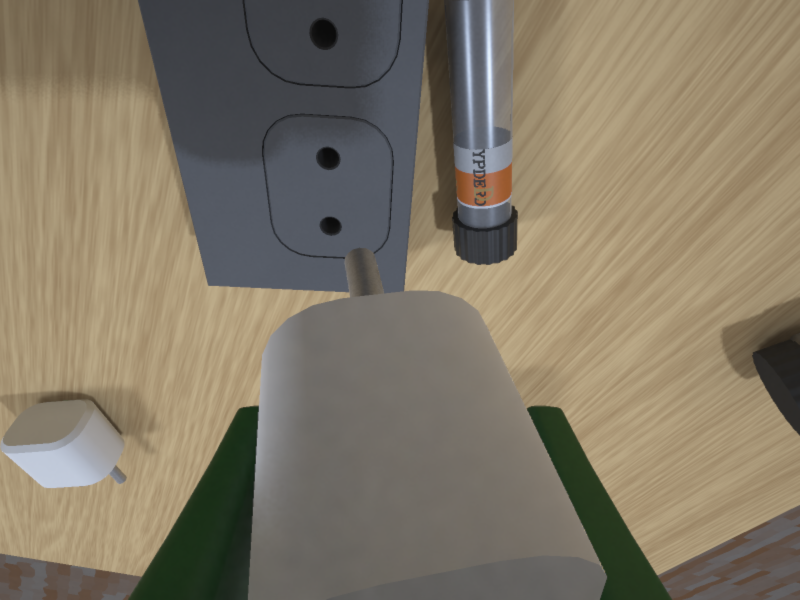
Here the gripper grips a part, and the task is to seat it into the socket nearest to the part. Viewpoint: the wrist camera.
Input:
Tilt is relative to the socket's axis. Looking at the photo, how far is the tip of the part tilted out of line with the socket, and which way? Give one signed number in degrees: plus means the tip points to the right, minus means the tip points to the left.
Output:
-10°

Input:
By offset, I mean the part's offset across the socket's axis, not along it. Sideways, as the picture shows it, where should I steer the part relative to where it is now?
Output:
Further left

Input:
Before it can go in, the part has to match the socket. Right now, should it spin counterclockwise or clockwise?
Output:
clockwise

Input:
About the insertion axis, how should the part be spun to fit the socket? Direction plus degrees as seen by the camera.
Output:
CW 3°

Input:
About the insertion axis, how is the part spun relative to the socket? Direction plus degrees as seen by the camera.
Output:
CCW 3°

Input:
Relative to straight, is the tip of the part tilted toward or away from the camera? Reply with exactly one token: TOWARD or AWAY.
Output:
AWAY

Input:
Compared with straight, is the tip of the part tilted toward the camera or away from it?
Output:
The tip is tilted 3° away from the camera.

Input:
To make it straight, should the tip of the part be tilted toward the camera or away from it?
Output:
The tip should be tilted 3° toward the camera.

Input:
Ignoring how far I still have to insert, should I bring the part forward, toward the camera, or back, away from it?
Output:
I should bring it back.

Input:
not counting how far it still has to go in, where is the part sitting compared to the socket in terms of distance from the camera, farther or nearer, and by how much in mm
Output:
nearer, 11.8 mm

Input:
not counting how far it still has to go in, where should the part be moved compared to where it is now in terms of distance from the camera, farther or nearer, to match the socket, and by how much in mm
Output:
farther, 11.8 mm
